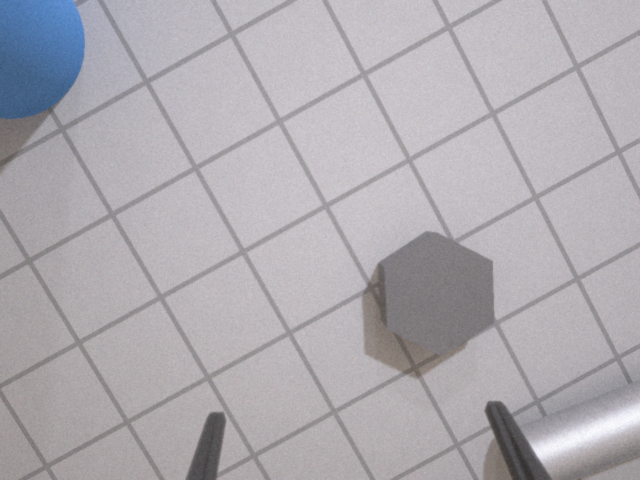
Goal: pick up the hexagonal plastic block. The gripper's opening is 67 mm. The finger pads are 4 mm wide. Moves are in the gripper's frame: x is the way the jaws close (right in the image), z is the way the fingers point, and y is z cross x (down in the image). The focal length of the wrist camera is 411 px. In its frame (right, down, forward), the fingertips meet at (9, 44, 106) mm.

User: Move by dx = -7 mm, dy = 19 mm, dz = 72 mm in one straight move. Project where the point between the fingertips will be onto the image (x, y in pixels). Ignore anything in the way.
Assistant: (320, 287)

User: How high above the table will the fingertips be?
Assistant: 13 mm

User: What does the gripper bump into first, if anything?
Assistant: The hexagonal plastic block
